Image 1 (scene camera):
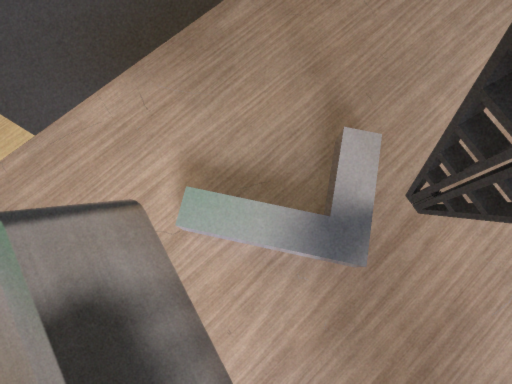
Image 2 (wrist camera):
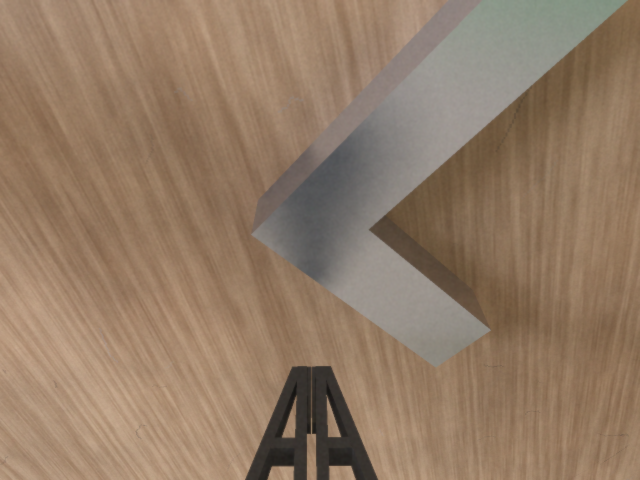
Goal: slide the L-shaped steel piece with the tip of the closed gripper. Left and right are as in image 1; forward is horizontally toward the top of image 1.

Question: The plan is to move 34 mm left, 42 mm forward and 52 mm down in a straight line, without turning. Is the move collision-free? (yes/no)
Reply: no
